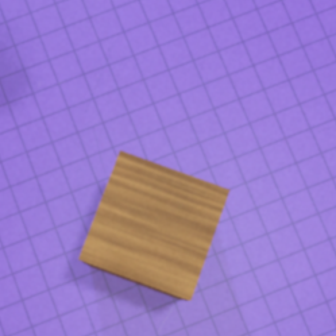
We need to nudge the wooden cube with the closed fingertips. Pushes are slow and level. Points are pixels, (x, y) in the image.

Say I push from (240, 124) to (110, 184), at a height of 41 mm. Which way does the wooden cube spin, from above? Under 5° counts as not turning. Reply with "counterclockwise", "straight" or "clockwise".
counterclockwise
